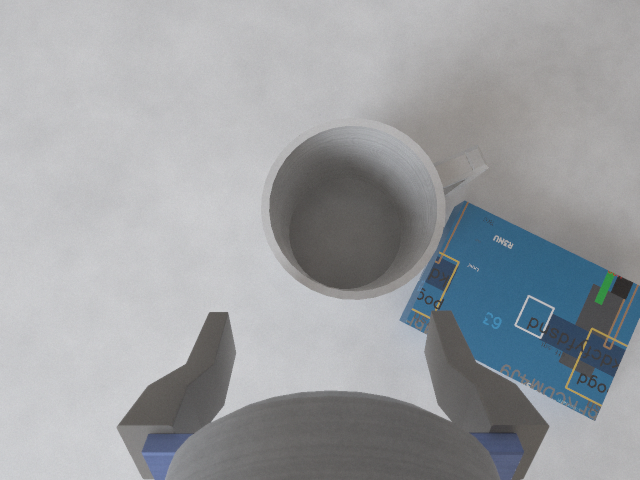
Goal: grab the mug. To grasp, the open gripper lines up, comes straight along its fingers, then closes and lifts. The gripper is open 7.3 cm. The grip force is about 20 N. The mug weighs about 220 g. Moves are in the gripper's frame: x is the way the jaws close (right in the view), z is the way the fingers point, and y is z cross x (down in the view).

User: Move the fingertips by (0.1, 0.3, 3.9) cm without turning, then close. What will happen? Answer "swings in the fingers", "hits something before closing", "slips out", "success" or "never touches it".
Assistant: hits something before closing
